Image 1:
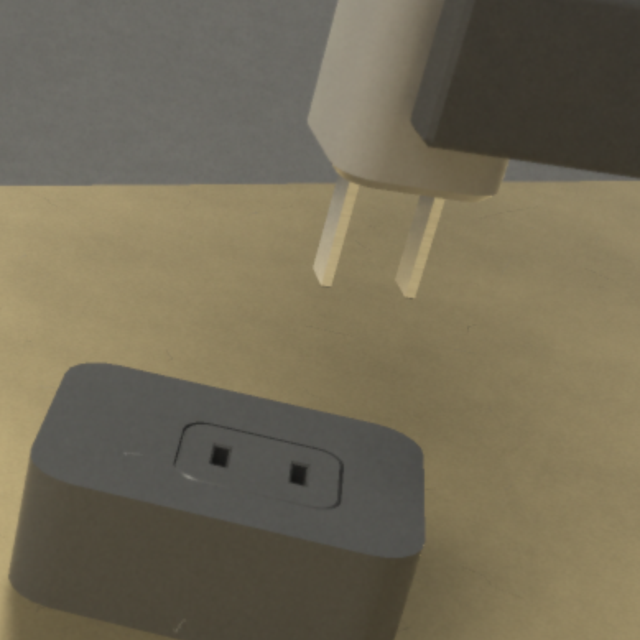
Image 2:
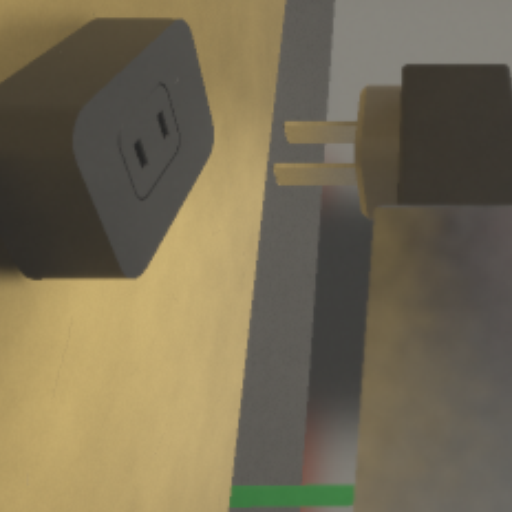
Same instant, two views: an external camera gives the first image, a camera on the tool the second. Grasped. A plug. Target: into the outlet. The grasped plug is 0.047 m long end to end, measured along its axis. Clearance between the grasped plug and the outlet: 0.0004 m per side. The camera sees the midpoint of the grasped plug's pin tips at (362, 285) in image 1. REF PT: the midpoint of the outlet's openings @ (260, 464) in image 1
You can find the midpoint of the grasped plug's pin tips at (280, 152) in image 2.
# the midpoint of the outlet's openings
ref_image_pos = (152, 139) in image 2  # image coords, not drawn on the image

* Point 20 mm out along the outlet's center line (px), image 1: (288, 350)
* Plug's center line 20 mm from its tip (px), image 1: (399, 157)
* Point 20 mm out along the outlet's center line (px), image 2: (234, 139)
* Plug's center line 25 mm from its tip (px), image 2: (387, 152)
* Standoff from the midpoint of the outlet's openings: 33.6 mm
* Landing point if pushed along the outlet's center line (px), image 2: (135, 152)
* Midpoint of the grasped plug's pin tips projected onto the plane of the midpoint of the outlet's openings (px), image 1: (309, 481)
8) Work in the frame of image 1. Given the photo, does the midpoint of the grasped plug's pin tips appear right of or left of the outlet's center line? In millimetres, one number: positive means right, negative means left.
8.2
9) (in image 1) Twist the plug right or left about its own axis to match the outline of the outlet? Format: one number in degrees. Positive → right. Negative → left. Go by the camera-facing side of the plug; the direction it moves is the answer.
-14
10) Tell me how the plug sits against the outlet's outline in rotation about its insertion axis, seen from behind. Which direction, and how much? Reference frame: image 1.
Counterclockwise, 14 degrees
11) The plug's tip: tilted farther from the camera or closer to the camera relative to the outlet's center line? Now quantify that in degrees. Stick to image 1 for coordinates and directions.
Farther, 1 deg
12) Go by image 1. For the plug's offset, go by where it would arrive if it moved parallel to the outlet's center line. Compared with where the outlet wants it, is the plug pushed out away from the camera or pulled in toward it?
Pulled in
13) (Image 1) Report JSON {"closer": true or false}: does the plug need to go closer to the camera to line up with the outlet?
{"closer": false}
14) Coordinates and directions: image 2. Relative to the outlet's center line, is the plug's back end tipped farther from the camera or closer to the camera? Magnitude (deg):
Closer, 1 deg
